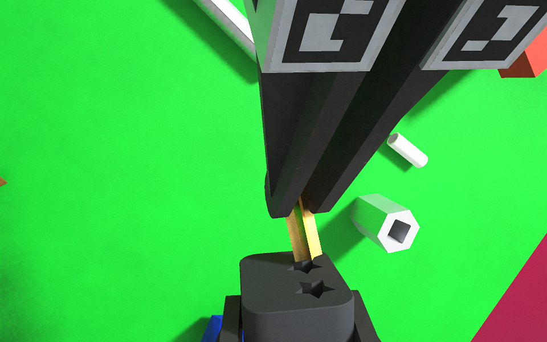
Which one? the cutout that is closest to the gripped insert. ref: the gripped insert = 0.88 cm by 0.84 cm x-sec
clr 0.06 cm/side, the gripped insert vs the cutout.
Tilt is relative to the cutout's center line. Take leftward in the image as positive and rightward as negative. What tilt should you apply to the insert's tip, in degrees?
11°

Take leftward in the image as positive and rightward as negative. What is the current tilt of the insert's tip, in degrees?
-11°

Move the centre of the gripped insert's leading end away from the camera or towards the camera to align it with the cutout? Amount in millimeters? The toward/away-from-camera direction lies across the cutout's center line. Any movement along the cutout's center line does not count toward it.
towards, 2 mm

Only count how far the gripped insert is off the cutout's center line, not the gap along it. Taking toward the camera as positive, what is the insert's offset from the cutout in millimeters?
-2 mm

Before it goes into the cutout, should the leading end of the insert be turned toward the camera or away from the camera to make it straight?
away

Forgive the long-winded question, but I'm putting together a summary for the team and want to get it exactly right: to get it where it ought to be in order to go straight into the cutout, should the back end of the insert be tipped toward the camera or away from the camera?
Toward

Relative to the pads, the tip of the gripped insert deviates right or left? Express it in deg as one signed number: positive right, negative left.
9
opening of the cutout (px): (303, 266)
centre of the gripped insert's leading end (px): (307, 256)
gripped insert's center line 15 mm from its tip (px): (297, 209)
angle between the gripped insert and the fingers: 57 deg
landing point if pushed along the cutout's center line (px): (307, 263)
